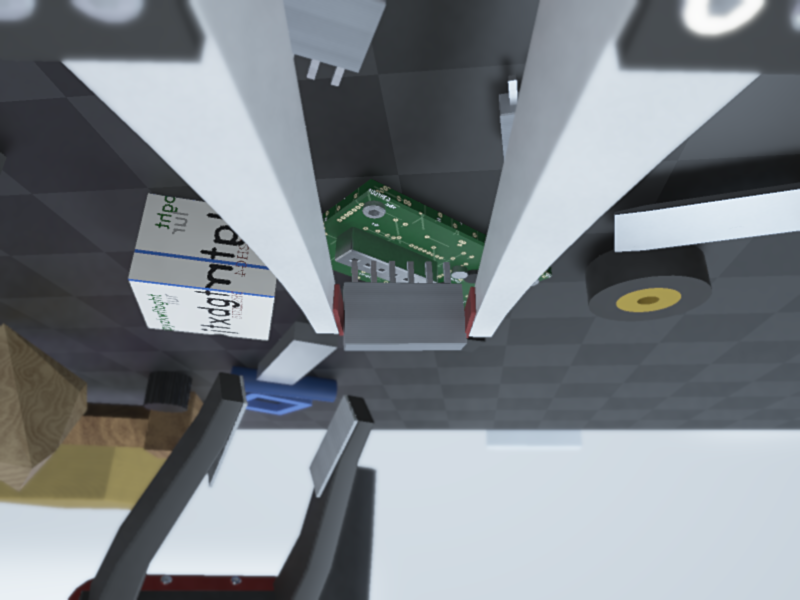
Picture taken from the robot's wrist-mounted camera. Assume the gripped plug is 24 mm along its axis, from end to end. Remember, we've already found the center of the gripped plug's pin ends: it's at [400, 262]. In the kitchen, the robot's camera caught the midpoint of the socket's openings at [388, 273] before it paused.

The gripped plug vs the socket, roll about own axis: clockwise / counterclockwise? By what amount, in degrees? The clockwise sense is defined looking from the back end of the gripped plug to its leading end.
counterclockwise, 31 degrees

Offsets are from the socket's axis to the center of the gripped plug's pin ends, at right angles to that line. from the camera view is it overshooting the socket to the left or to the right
to the right

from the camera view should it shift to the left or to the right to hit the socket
to the left

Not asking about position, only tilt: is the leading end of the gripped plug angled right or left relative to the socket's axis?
left

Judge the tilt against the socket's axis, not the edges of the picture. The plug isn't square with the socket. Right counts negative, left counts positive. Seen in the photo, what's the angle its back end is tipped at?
-4°

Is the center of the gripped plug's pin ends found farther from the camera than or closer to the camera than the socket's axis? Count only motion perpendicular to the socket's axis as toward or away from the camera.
closer

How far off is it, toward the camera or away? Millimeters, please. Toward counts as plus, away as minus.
+22 mm

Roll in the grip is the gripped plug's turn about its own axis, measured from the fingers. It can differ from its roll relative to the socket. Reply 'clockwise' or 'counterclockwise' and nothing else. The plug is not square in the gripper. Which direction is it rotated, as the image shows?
clockwise

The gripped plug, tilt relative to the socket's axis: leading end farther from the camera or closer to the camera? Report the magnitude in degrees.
closer, 3 degrees

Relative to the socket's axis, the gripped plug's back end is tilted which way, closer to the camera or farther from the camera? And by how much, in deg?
farther, 3 degrees
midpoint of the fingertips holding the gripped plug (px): [403, 324]
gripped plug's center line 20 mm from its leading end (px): [404, 332]
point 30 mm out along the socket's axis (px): [384, 365]
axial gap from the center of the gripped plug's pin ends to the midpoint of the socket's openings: 0.7 cm
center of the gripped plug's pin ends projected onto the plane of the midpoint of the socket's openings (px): [401, 239]
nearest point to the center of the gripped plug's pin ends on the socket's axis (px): [387, 294]
